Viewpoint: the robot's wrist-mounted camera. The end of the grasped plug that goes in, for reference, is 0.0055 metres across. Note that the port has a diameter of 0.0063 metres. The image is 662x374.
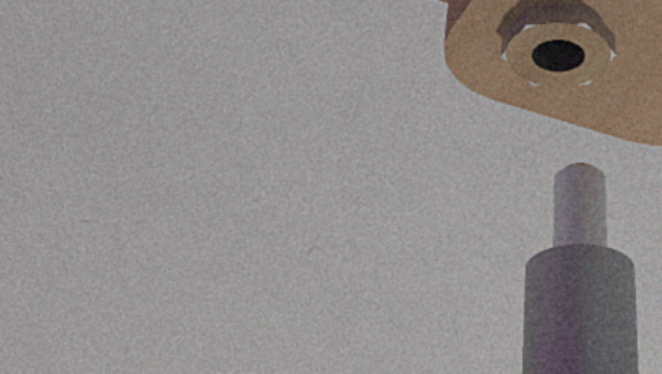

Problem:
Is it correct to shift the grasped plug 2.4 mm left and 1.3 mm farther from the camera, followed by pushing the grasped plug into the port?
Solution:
Yes. It's already straight, so go ahead.
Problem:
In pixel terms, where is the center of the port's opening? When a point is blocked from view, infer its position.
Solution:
(558, 55)
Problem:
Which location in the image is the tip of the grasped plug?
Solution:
(579, 172)
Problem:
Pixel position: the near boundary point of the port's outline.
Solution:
(558, 39)
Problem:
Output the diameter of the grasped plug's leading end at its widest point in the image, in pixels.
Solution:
36 px
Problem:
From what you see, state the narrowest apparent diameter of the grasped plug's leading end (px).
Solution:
19 px
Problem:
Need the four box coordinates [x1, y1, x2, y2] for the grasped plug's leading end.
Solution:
[561, 162, 598, 181]
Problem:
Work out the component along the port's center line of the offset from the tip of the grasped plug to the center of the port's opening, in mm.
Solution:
16.4 mm
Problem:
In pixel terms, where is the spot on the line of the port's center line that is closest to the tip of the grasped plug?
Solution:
(556, 178)
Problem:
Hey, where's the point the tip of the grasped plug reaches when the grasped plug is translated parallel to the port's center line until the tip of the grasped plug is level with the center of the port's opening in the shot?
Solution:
(579, 48)
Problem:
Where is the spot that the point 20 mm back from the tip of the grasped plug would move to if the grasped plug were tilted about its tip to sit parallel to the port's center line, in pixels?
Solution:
(580, 357)
